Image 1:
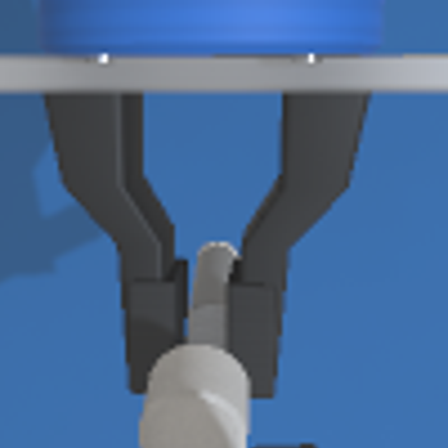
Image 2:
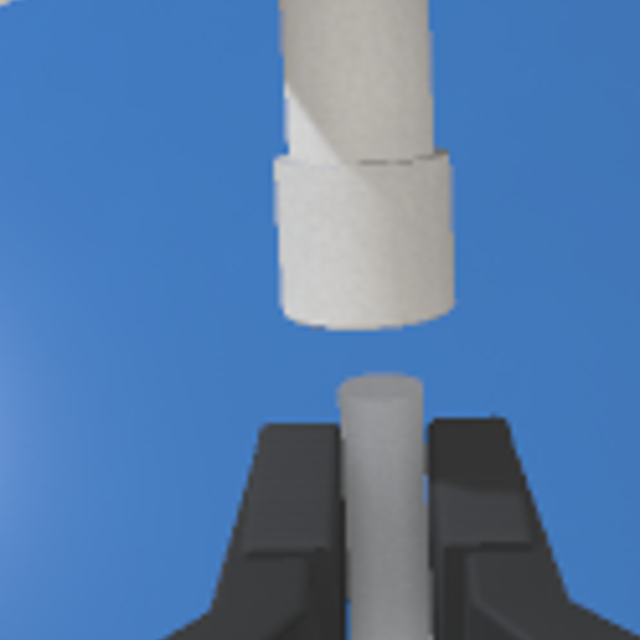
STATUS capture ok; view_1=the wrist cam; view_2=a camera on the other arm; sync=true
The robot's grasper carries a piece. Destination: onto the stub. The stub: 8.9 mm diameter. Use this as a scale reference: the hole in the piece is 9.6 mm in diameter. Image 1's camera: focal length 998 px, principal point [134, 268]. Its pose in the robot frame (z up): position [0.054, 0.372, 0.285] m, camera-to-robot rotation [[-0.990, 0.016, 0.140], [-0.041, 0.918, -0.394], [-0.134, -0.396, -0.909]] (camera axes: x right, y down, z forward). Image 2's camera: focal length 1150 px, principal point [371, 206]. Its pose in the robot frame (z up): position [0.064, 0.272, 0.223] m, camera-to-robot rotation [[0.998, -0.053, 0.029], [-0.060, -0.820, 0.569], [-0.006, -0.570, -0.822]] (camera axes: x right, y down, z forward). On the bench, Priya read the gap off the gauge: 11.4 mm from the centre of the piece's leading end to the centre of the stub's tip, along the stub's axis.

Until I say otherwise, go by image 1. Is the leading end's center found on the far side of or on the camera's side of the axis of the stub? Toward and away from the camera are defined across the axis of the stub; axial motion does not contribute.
Camera's side
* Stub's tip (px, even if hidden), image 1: [200, 413]
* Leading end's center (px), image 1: [198, 387]
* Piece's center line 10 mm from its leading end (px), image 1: [194, 420]
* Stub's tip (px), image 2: [380, 386]
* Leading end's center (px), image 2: [369, 308]
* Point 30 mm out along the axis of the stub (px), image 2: [366, 103]
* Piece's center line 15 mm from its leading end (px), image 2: [361, 150]
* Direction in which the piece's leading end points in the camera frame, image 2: [0.05, 0.99, 0.15]
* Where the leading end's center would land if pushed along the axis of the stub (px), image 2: [375, 424]
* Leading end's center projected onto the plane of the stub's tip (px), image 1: [202, 354]
